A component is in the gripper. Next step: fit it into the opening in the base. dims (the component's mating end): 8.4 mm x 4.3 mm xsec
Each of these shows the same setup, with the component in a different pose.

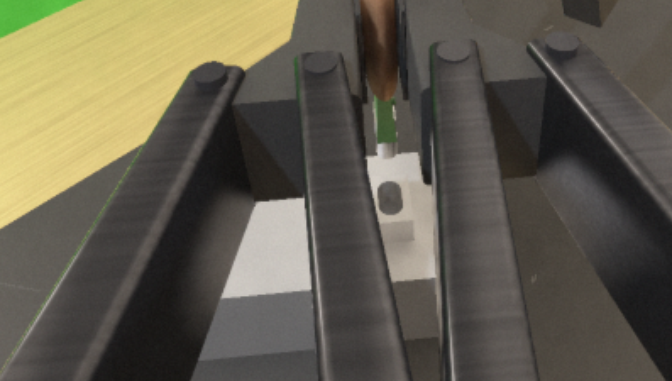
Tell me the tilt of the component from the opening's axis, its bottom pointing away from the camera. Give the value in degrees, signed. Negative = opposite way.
0
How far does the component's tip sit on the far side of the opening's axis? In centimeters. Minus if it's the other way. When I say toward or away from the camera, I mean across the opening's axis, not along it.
0.00
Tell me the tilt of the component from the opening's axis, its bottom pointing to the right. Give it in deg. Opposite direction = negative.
0
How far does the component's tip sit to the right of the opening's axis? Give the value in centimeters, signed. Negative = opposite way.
0.00
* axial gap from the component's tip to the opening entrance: 1.64 cm

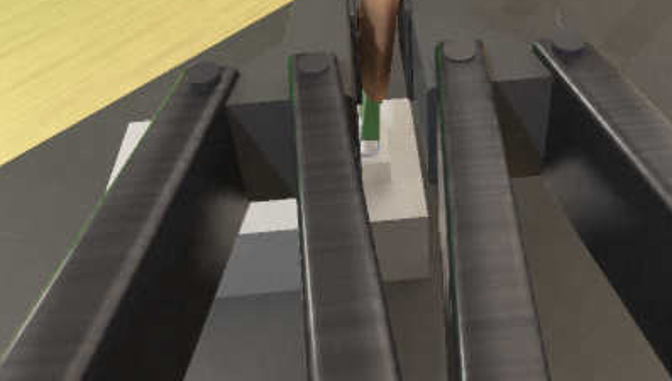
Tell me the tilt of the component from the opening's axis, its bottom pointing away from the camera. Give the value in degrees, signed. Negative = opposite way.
1
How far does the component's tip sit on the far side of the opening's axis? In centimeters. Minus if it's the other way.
-0.42
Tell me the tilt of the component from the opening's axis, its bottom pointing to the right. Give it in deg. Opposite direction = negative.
-7
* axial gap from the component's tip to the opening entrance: 0.47 cm
